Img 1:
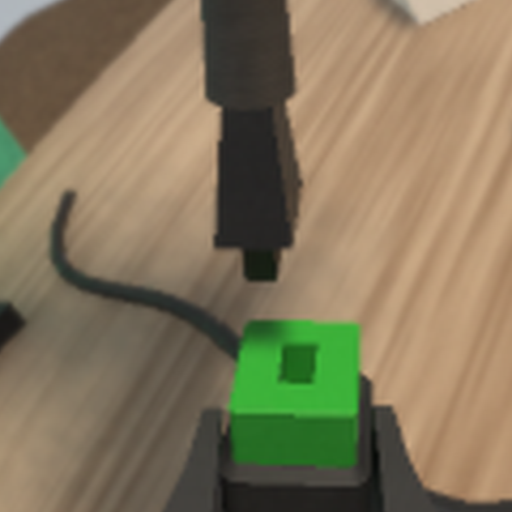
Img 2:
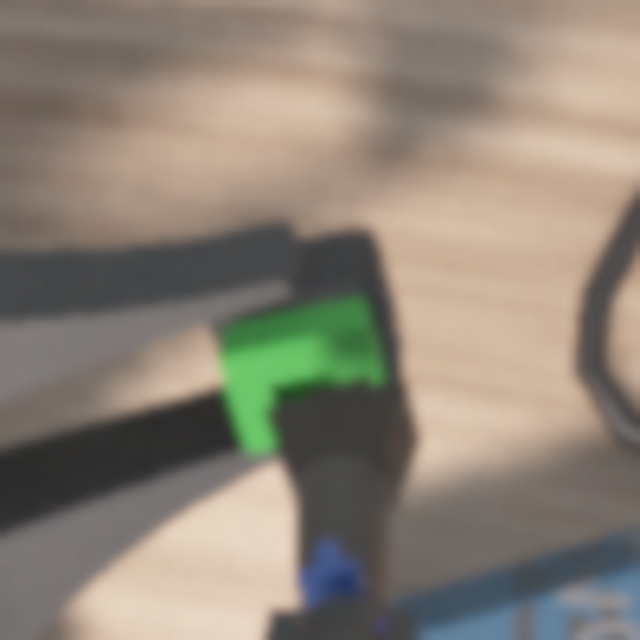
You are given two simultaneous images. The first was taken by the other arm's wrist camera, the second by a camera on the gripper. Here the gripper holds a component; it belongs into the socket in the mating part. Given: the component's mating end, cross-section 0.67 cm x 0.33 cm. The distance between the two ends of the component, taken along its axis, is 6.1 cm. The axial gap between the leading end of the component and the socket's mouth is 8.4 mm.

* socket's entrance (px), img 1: [298, 362]
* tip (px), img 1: [264, 266]
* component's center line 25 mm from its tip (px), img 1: [246, 32]
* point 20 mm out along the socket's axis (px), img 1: [293, 188]
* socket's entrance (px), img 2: [304, 393]
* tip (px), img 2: [342, 394]
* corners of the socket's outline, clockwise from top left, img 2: [268, 385], [332, 372], [341, 400], [277, 413]
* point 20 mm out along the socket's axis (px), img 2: [297, 498]
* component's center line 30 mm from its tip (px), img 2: [342, 565]
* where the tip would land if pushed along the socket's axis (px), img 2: [343, 354]
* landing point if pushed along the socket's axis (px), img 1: [267, 333]
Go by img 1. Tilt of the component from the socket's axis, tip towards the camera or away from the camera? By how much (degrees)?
towards, 1 degree
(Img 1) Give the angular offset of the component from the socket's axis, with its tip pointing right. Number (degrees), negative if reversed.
1
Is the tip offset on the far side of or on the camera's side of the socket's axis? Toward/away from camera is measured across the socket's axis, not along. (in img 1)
far side
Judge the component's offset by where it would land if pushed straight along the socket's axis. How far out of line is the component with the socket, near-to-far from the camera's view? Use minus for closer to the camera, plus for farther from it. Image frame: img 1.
+5.4 mm
